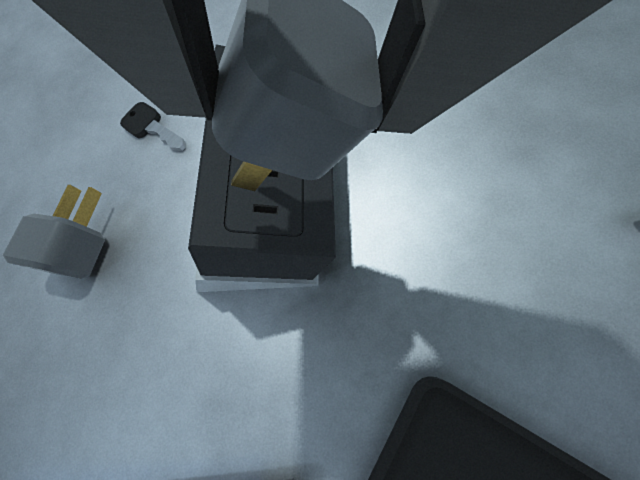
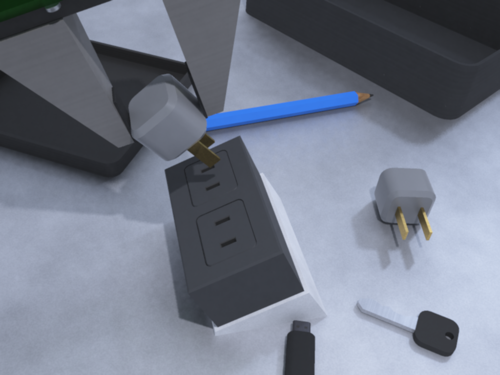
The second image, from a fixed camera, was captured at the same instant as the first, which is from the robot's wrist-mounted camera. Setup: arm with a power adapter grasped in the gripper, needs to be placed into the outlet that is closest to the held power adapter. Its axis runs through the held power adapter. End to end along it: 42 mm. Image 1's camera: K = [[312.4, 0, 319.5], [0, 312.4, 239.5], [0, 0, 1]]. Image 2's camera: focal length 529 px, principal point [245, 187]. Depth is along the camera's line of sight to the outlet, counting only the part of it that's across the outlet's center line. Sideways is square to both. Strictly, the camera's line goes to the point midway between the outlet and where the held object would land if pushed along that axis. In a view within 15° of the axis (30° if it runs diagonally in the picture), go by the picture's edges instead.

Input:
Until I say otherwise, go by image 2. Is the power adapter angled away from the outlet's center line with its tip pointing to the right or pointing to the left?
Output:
right
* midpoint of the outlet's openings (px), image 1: [266, 190]
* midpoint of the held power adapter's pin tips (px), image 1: [244, 165]
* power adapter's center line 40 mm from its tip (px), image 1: [322, 45]
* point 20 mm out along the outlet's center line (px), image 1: [273, 152]
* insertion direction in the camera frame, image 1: [-0.24, 0.33, 0.91]
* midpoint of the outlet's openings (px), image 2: [209, 177]
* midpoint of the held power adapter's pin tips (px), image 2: [212, 154]
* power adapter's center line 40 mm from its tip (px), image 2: [151, 104]
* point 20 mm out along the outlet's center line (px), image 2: [192, 149]
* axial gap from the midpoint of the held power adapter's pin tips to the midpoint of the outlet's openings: 12.5 mm
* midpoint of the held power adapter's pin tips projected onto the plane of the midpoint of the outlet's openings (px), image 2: [222, 171]
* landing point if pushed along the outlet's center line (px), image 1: [243, 188]
